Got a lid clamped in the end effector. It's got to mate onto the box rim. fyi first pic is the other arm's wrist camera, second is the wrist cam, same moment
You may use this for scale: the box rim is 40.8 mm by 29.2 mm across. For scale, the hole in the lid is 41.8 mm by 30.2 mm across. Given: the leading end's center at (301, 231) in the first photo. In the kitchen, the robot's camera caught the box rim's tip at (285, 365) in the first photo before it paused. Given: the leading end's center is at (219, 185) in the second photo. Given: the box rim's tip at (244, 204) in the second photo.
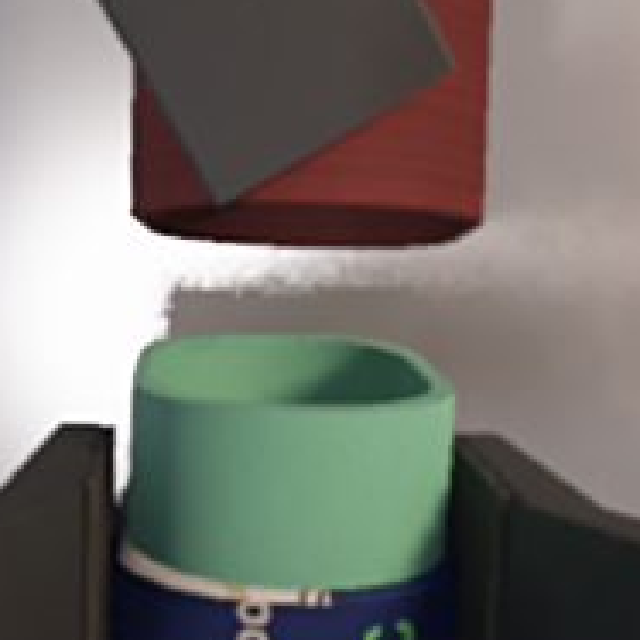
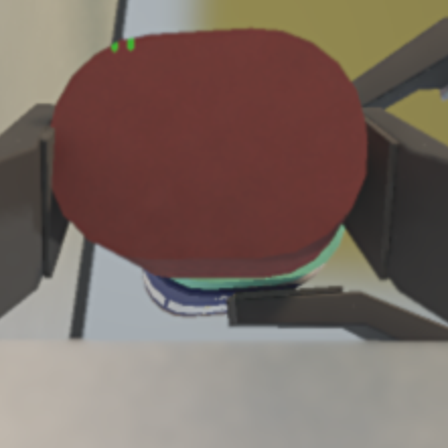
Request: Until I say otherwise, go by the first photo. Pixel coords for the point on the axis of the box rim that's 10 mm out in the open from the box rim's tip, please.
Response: (289, 261)

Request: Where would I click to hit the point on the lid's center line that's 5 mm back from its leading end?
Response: (303, 180)

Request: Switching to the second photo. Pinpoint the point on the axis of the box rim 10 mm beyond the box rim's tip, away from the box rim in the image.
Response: (250, 194)

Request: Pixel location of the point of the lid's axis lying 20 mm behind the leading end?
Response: (209, 158)

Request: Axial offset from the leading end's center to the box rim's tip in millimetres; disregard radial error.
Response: 12.5 mm

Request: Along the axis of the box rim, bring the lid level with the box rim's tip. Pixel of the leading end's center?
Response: (214, 199)

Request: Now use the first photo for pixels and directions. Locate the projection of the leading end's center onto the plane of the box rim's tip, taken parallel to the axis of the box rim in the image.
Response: (295, 355)

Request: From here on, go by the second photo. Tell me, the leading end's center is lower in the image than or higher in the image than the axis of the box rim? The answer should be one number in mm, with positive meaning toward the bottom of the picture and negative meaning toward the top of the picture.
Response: -1.1

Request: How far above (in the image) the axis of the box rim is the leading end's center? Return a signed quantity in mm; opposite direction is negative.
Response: 1.1

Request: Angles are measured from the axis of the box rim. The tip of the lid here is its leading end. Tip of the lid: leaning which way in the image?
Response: Right

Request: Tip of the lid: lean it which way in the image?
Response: Left

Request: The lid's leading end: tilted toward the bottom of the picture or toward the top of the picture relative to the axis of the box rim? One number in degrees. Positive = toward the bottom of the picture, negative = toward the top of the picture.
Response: -1

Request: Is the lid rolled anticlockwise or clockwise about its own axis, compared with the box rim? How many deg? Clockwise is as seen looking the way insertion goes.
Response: clockwise, 4°

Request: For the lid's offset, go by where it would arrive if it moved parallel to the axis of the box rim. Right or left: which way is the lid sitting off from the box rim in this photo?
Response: left
